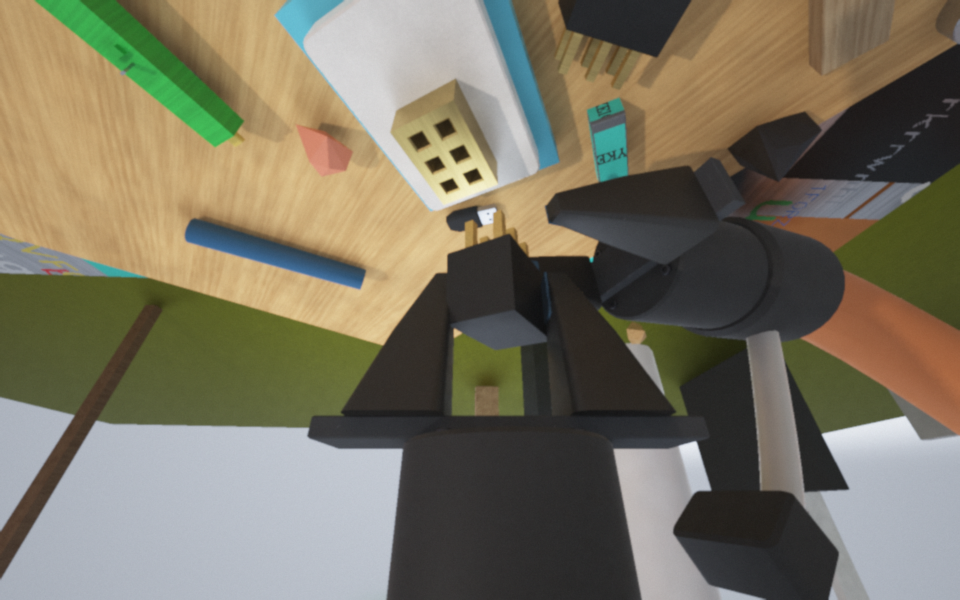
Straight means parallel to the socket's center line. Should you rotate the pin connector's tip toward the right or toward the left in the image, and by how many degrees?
Toward the right, 2°

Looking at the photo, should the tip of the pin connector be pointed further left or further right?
It should be pointed further right.

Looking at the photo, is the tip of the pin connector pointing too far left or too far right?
It's pointing too far left.

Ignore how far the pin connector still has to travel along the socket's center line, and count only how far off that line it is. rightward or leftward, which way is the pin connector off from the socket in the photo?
rightward

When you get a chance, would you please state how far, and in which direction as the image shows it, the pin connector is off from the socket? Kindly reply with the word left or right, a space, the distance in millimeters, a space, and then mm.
right 22 mm

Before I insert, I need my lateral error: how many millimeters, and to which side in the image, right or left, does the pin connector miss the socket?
22 mm, right

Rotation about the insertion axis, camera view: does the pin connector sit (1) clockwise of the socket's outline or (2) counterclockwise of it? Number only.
2

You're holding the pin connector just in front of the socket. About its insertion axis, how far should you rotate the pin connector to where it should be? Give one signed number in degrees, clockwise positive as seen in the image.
+3°

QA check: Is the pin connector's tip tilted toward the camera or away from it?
The tip is tilted 8° toward the camera.

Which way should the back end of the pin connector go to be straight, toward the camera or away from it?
Toward the camera, by 8°.

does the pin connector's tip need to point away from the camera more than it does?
yes

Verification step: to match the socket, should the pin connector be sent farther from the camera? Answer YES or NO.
NO

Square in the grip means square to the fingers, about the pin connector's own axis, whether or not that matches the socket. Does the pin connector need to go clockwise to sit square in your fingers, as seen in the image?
Yes

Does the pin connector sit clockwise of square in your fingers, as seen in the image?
No
